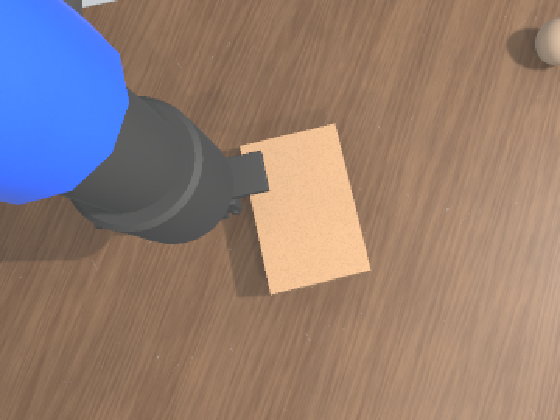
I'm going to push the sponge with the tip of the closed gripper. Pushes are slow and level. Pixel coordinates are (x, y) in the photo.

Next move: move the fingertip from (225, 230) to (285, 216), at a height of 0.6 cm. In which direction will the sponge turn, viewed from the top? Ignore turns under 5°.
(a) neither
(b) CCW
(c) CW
a
